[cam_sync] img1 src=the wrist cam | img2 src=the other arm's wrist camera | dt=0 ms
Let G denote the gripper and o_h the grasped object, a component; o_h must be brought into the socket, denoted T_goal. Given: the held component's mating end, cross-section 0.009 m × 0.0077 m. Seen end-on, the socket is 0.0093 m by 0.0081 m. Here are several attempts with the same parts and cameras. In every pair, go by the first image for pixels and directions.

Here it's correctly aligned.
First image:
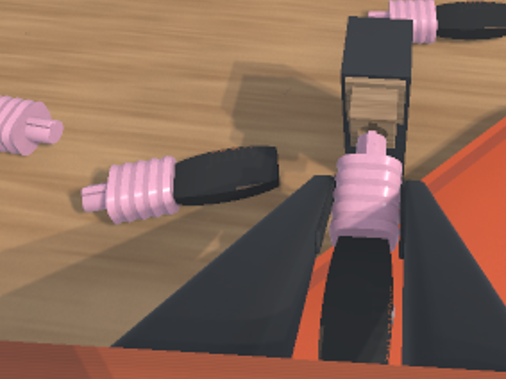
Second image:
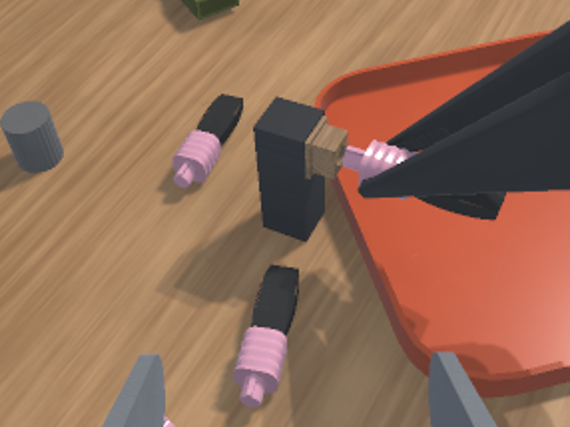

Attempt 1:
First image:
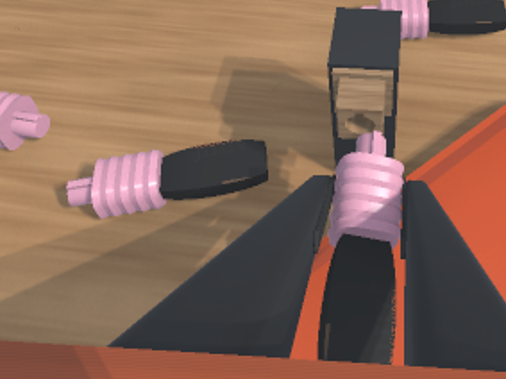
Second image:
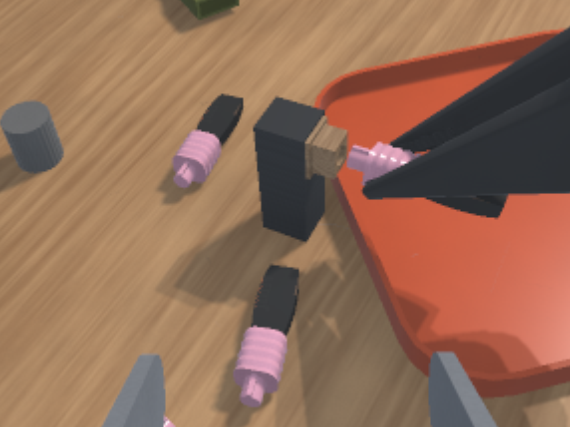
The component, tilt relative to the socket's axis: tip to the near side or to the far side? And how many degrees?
near side, 0.5 degrees

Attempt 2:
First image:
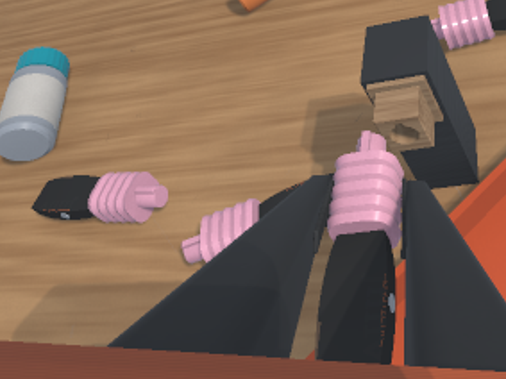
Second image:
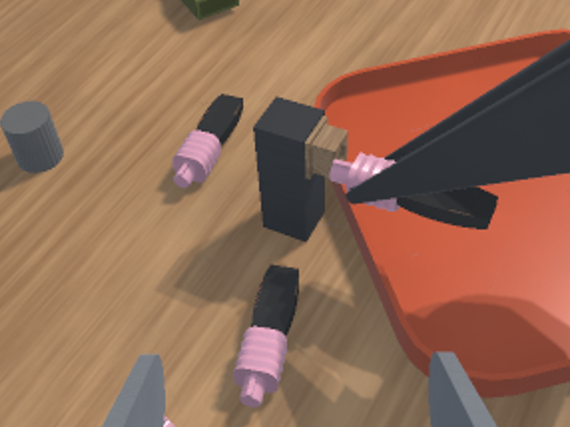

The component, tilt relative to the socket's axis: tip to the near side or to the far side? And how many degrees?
far side, 2.8 degrees

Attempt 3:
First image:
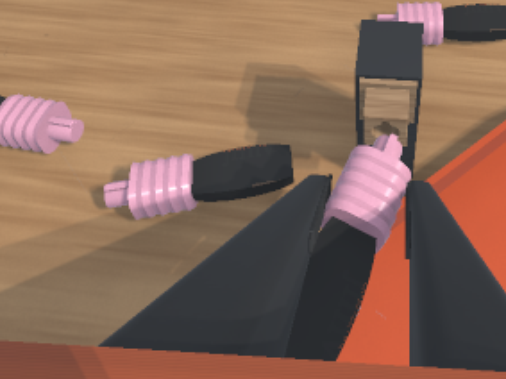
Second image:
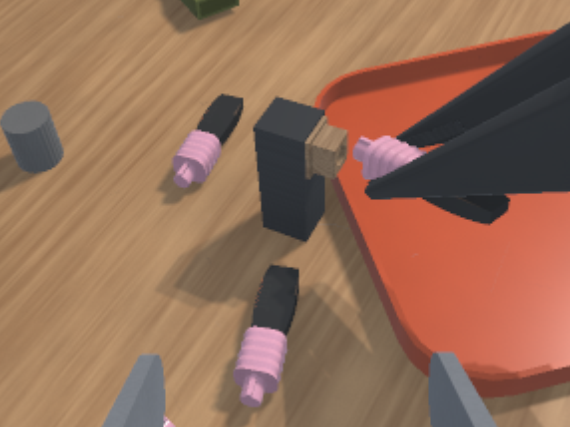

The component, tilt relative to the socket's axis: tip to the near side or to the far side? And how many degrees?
far side, 8.1 degrees
